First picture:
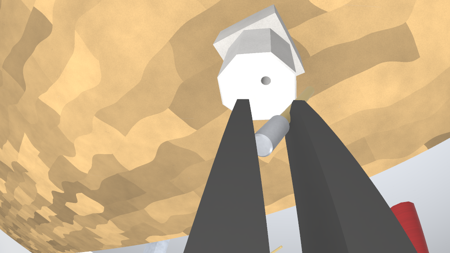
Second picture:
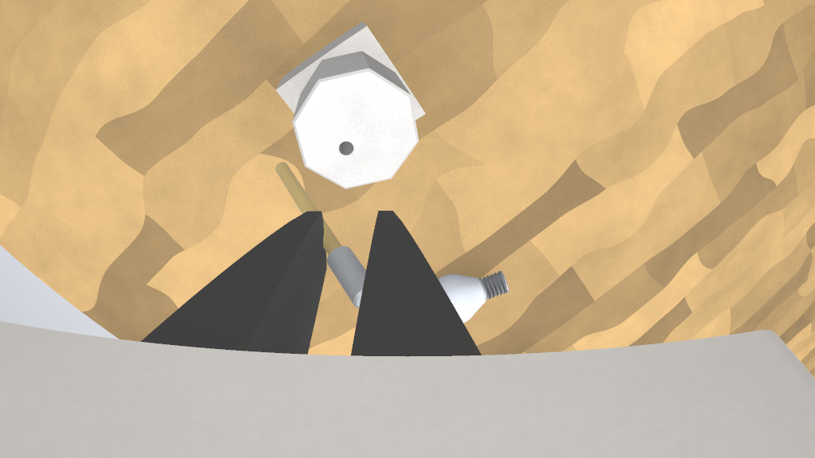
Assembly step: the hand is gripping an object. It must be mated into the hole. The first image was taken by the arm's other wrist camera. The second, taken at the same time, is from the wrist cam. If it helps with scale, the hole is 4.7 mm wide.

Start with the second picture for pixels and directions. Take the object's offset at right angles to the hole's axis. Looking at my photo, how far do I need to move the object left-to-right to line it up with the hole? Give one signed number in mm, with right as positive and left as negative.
+20 mm
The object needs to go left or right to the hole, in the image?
Right
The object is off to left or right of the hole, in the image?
Left
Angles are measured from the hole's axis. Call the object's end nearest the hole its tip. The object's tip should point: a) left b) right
b
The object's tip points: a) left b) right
a
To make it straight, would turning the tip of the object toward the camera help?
No
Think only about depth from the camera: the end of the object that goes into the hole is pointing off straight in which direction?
Toward the camera
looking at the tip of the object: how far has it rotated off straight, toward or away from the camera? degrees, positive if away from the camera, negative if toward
-8°
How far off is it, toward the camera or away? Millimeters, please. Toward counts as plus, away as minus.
-5 mm
